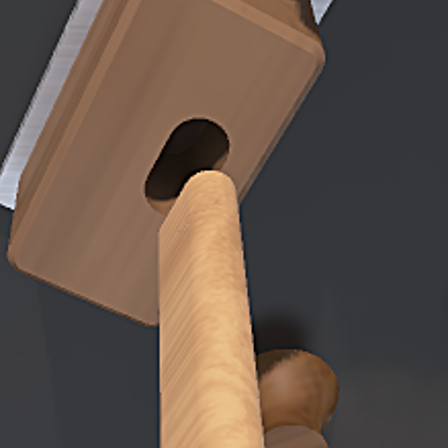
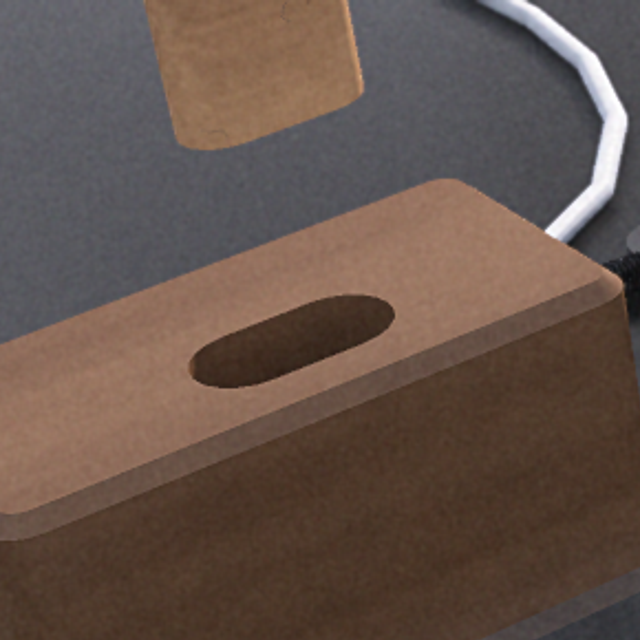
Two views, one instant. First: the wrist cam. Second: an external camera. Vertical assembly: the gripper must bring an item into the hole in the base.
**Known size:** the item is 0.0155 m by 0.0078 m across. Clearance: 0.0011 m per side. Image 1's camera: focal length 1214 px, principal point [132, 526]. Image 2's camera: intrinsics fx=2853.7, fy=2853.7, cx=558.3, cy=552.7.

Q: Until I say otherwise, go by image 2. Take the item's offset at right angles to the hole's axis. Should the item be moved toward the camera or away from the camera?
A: toward the camera
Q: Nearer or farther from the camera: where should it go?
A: nearer
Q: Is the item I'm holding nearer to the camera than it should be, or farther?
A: It's farther than it should be.
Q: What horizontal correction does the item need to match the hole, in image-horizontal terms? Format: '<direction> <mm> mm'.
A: left 2.2 mm
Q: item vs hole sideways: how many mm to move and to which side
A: 2.2 mm, left
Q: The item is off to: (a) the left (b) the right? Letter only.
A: b
